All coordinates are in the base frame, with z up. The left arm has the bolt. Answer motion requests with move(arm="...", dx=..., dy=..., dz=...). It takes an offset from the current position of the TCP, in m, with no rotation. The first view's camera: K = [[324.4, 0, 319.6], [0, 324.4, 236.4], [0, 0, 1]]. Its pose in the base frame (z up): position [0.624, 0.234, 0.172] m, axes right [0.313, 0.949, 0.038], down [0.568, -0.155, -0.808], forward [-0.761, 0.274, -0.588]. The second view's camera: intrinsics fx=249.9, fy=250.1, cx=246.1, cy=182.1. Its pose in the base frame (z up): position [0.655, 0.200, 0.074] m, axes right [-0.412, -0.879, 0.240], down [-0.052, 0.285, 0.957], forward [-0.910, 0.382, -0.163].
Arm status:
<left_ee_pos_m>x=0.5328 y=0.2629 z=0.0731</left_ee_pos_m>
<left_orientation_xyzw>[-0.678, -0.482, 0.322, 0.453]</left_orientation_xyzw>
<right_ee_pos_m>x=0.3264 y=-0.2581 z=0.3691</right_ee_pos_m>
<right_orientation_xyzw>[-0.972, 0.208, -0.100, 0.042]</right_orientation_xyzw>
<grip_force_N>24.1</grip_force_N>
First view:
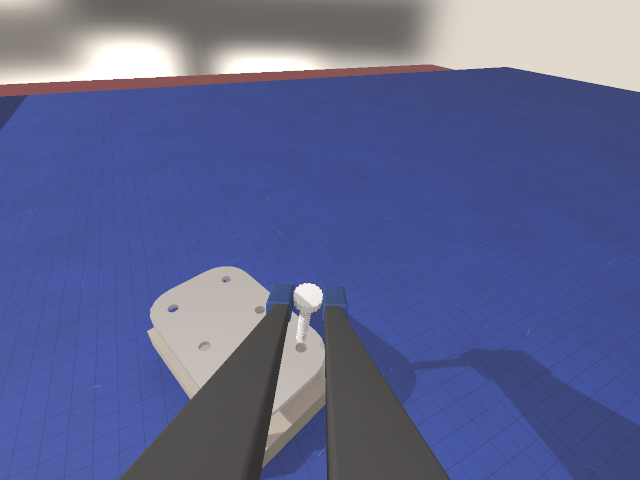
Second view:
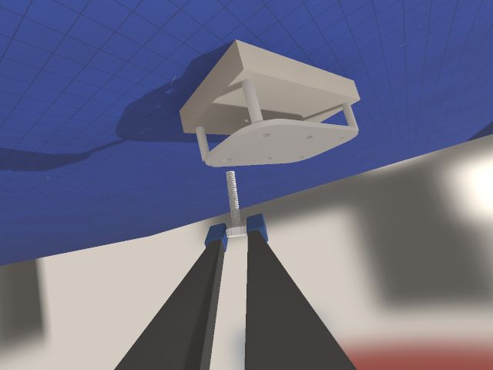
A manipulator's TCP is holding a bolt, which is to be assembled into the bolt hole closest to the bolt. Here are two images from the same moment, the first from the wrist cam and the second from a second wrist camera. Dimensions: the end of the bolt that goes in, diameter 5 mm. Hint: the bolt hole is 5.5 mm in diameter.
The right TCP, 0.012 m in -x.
move(arm="right", dx=-0.0120, dy=0.0000, dz=0.0000)
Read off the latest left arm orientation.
[-0.678, -0.482, 0.322, 0.453]
